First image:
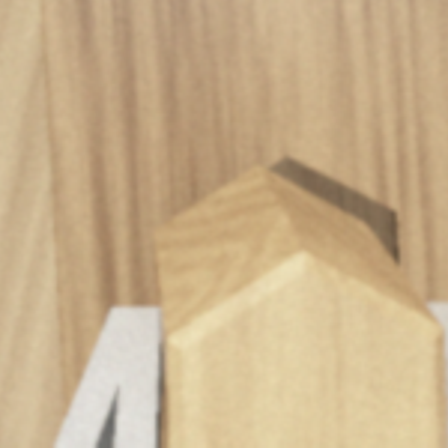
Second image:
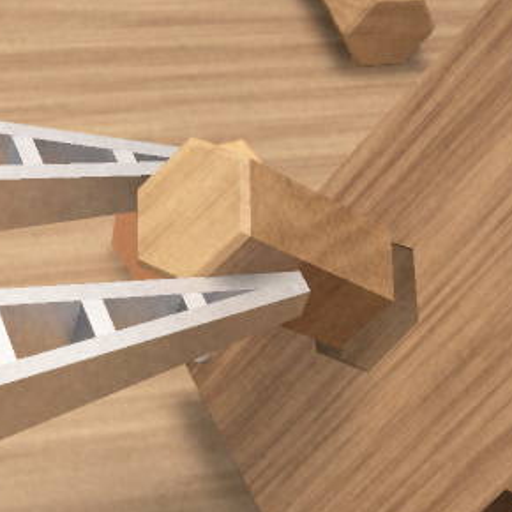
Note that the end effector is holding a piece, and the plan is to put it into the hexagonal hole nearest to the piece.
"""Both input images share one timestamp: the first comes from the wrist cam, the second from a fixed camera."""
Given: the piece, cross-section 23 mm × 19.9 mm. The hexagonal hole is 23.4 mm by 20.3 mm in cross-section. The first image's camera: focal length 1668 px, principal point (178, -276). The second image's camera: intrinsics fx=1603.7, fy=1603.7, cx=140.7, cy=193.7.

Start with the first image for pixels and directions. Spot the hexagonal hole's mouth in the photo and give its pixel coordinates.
(294, 277)

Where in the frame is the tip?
(261, 288)

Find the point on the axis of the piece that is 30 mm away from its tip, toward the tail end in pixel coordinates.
(296, 383)

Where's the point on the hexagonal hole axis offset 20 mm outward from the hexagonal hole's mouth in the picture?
(303, 357)

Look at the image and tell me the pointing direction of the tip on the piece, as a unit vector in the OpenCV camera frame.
[-0.04, 0.10, 0.99]

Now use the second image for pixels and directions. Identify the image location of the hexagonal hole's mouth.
(363, 301)

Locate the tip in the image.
(340, 279)

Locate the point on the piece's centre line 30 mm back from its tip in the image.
(225, 227)

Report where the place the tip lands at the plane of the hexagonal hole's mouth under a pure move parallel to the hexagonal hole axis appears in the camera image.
(356, 284)

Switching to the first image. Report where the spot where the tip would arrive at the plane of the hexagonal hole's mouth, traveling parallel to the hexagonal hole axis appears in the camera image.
(260, 274)

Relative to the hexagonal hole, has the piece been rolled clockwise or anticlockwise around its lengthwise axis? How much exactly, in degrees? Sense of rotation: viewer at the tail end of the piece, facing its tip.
clockwise, 2 degrees

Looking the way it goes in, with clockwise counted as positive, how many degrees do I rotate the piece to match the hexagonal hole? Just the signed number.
-2

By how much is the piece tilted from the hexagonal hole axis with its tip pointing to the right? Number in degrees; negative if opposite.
-5

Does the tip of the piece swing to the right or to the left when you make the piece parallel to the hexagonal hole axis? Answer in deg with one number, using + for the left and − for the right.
-5

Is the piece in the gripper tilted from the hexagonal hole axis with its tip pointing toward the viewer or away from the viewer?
away

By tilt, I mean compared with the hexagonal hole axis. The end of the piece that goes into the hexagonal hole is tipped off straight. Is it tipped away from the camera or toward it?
away

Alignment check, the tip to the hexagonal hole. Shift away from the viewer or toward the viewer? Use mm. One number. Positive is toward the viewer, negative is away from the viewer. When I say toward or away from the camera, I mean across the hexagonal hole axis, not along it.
-0.5

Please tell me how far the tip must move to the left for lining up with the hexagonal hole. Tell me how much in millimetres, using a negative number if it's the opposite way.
-3.3

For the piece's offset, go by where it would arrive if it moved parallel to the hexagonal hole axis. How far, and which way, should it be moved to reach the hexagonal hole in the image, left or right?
3.3 mm right

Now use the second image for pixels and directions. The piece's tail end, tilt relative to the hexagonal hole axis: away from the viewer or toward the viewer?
toward
